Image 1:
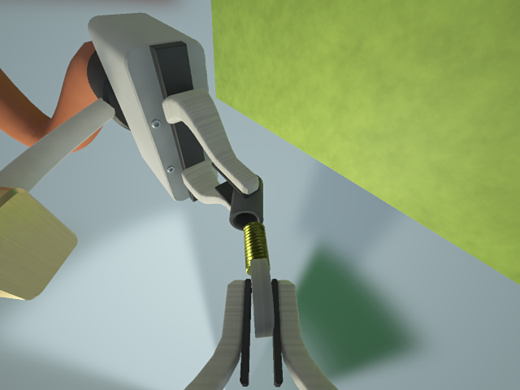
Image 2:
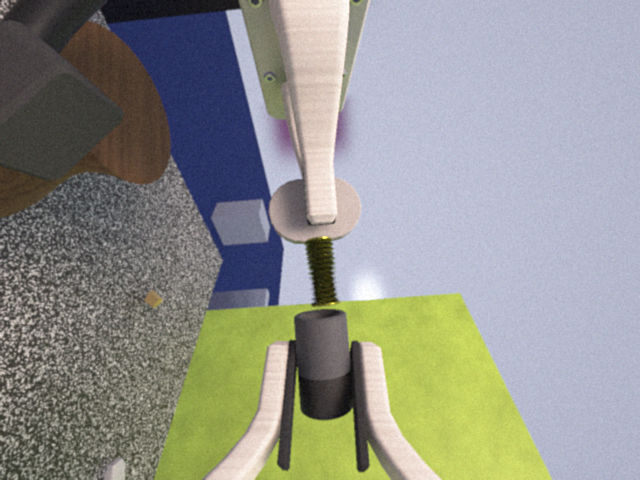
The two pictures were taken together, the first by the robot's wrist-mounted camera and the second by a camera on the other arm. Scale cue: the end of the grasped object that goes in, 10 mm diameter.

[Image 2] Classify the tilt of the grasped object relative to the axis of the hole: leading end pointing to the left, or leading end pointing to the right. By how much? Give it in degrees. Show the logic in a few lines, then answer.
Leading end at [326, 304]
20 mm back along its center line: [318, 243]
If it were straight, that would be at [321, 242]
The difference has a component of 2.3 px to the left
At about 3.04 px/mm, that's 2.3 / 3.04 = 0.8 mm
Its rear end leans asin(0.8 / 20) = 2° that way, so its leading end points to the right
Final answer: right, 2°
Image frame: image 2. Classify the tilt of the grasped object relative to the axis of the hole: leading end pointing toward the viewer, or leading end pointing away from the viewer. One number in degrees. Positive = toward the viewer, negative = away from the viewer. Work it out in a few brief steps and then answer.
If it were straight, the grasped object would be seen about 81° from end-on
It's seen about 86° from end-on
Its rear end leans 86 - 81 = 5° away from the viewer, so its leading end points toward the viewer
Final answer: 5
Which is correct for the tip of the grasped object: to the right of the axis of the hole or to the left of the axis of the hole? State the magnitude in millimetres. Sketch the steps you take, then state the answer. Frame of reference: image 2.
Leading end at [326, 304], hole at [319, 313]
Gap along the axis ≈ 1.9 mm
Pushed straight in, it lands at [326, 310]
Its miss has a component of 6.8 px to the right
Scale that way ≈ 3.22 px/mm
Offset = 6.8 / 3.22 = 2.1 mm
Final answer: right, 2.1 mm
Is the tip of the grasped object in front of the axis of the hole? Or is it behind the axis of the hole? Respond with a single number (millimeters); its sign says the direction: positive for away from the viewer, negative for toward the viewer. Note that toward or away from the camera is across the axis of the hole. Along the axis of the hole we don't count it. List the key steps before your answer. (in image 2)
Image 2: leading end at [326, 304], hole at [319, 313]
Image 1: leading end at [254, 228], hole at [246, 221]
Let g be the gap along the axis, d the offset away from image 2's camera, and s the offset to the right in image 2
s ≈ 2.1 mm
In image 2 it looks 2.6 mm out along the axis: 0.98 g + 0.19 d = 2.6
In image 1 it looks 3.8 mm across the axis (right is positive): 1.0 d + 0.03 s = 3.8
Solving: g = 1.9 mm, d = 3.7 mm
Final answer: 3.7
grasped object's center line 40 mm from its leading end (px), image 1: [263, 324]
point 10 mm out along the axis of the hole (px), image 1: [245, 239]
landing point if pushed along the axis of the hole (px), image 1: [254, 224]
